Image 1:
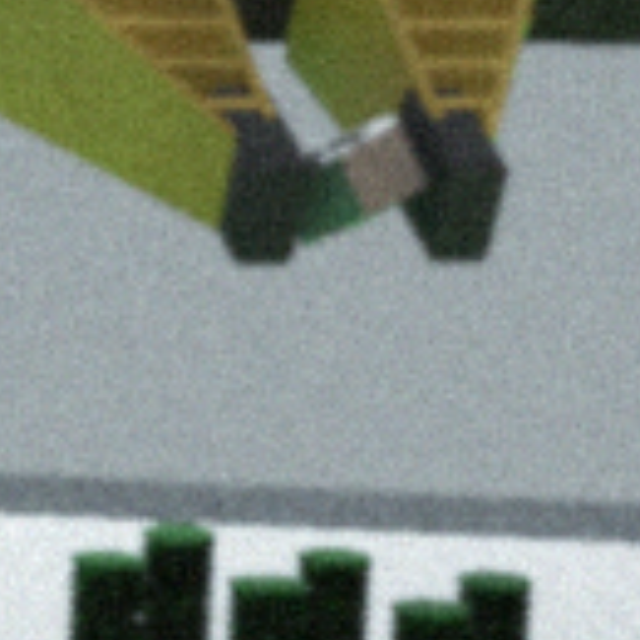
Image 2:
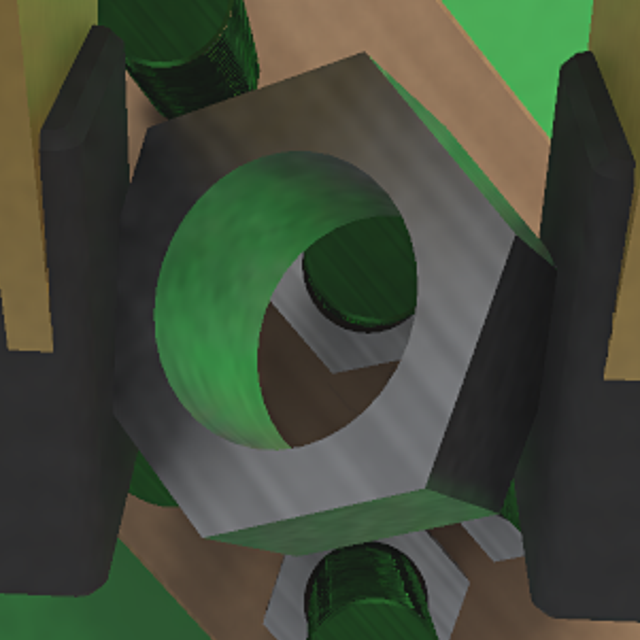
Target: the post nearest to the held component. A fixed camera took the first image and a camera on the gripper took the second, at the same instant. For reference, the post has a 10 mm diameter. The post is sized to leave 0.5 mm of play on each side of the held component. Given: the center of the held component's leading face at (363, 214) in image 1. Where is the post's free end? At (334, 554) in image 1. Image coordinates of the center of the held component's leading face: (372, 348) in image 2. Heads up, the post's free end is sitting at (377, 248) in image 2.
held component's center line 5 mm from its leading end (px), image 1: (345, 175)
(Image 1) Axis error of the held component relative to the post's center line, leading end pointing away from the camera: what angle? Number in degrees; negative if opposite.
-1
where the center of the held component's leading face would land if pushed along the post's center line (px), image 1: (344, 565)
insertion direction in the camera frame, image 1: [-0.04, 0.96, 0.28]
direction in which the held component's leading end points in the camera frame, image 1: [0.43, 0.87, 0.22]
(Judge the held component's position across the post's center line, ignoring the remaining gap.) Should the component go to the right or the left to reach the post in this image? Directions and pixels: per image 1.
The left
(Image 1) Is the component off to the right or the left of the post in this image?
The right
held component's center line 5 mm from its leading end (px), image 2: (321, 322)
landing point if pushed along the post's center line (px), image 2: (356, 343)
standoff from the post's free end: 42 mm
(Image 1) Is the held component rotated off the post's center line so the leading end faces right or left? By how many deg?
right, 28 degrees
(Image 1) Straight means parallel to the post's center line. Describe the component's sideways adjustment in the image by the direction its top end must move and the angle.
Right, 28°
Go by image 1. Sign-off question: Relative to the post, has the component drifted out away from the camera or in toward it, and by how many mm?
In toward the camera, 6 mm
